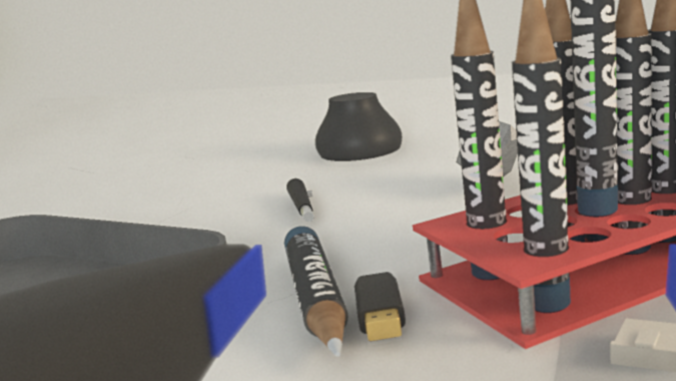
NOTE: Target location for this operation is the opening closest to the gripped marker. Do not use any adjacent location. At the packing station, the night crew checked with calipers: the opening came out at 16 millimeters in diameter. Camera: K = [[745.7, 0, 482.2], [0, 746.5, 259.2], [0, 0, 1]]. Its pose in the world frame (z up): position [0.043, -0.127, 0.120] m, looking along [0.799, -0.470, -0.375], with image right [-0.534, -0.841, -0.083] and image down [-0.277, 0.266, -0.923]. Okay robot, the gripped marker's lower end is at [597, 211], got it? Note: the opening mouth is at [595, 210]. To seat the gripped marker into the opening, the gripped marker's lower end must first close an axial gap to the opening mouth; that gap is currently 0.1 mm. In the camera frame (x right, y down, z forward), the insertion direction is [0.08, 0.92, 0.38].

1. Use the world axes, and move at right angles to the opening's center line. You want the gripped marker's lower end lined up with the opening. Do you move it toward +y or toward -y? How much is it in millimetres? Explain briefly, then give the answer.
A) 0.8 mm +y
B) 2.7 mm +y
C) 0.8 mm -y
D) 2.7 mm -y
Move to the right ≈ -1.0 mm, along [-0.64, -0.77, 0.00]
Move away from the viewer ≈ 2.5 mm, along [0.77, -0.64, 0.00]
y: -1.0 × -0.77 + 2.5 × -0.64 = -0.8 mm
Final answer: C
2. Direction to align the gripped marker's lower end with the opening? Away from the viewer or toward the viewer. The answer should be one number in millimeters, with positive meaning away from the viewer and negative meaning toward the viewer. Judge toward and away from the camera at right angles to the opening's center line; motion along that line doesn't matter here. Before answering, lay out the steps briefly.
Bottom at [597, 211], opening at [595, 210]
Gap along the axis ≈ 0.1 mm
Pushed straight in, it lands at [597, 212]
Its miss has a component of 2.1 px toward the viewer
Scale that way ≈ 0.83 px/mm
Offset = 2.1 / 0.83 = 2.5 mm
Final answer: +2.5
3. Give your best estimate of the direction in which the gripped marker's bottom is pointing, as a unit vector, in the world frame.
[0.00, 0.00, -1.00]
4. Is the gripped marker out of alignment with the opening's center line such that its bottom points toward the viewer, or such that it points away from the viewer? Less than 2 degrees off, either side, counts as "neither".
neither
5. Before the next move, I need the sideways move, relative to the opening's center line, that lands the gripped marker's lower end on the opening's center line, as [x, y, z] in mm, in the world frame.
[2.6, -0.8, 0.0]
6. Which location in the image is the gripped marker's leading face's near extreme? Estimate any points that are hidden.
[598, 217]
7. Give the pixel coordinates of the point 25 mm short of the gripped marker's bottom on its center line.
[596, 148]
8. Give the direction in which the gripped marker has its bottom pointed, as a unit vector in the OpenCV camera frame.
[0.08, 0.92, 0.38]
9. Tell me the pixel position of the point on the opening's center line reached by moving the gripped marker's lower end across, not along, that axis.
[595, 209]
